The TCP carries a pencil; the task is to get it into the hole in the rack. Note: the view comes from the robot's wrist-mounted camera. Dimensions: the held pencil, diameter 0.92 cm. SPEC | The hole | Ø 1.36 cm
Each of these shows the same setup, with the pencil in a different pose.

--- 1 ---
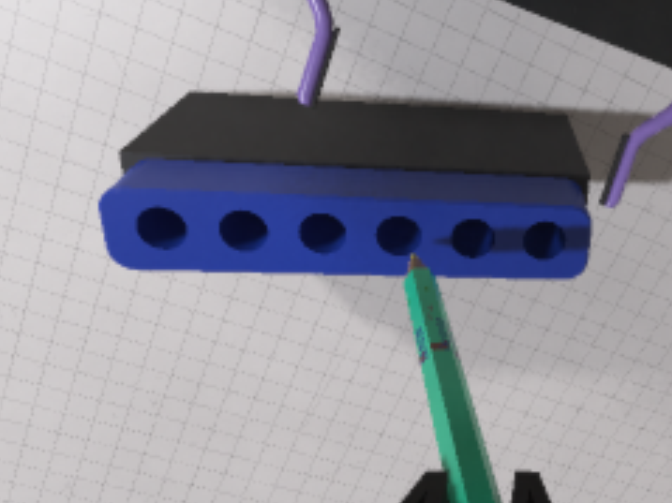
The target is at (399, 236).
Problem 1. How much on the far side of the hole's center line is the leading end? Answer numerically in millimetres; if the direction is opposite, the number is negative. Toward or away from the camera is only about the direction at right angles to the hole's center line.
1
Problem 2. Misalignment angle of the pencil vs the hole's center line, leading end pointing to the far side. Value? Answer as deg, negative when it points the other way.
2
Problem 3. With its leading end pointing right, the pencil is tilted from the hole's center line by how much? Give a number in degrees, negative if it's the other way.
-9

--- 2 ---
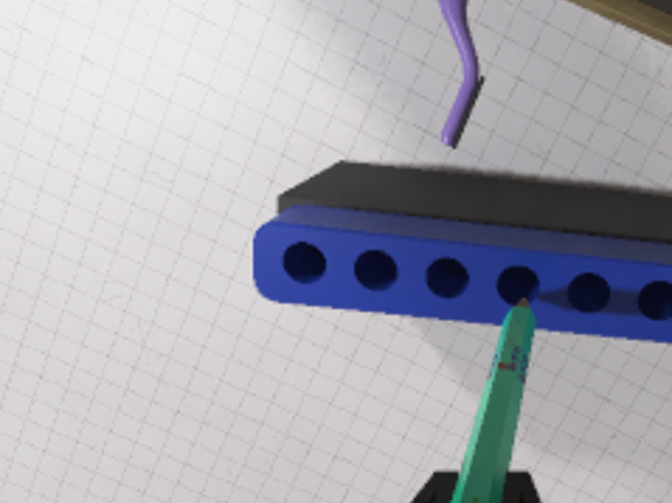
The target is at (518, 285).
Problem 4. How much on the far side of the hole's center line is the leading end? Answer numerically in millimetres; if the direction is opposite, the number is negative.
3
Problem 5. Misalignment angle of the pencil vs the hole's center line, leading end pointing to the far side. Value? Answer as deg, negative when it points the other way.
0
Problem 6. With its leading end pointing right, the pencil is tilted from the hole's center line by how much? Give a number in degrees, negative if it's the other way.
0

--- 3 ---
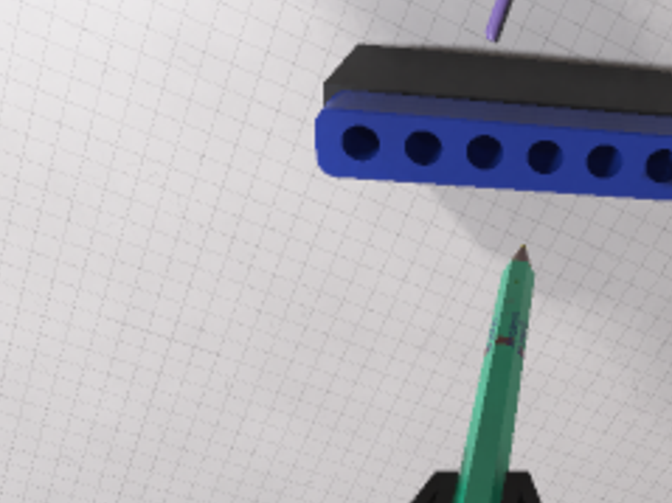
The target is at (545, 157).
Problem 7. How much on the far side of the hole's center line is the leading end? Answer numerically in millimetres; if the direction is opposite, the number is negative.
5
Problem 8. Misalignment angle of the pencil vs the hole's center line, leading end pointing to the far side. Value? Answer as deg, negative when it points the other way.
0
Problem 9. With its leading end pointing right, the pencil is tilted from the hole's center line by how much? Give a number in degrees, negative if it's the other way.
5

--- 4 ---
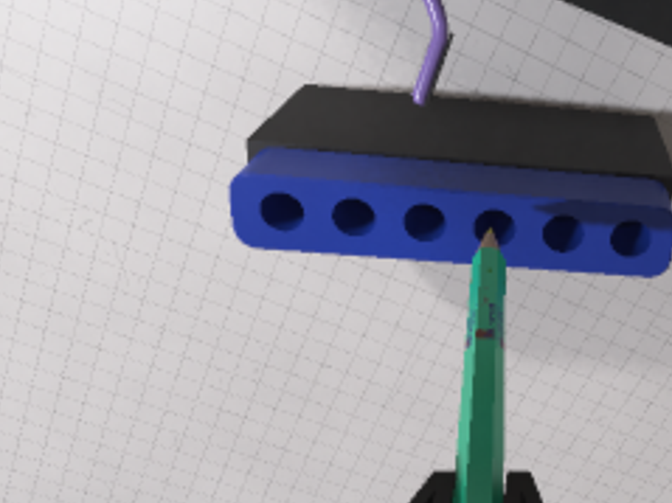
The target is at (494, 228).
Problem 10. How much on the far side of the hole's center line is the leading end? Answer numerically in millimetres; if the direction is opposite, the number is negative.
-8
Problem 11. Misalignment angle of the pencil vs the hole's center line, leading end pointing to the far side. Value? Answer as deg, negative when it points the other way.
-2
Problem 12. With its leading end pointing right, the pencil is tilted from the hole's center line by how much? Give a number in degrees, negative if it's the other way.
-3

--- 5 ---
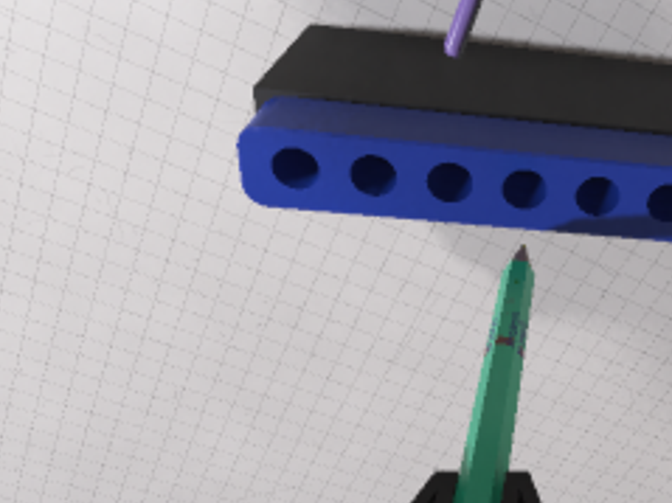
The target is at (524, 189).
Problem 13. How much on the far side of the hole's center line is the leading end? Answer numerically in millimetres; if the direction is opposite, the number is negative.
14
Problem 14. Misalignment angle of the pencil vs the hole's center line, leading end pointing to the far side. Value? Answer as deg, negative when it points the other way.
5
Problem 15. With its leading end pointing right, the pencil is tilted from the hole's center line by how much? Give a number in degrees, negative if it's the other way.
4
